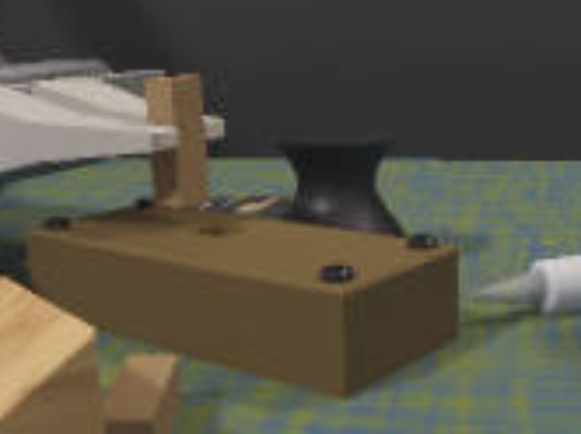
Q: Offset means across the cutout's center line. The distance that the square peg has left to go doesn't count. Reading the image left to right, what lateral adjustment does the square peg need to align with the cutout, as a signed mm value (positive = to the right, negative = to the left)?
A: +8.1 mm

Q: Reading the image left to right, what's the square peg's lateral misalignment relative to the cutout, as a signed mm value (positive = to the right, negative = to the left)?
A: -8.1 mm
